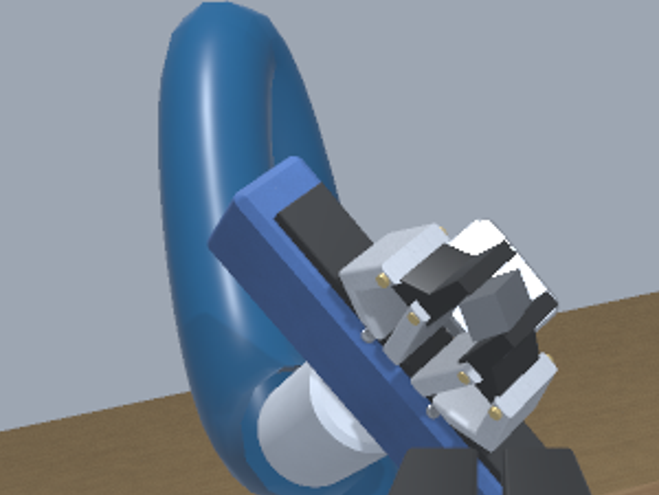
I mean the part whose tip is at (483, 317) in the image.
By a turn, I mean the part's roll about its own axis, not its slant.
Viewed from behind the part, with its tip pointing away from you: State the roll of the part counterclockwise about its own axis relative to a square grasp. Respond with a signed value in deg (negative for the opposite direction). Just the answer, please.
20
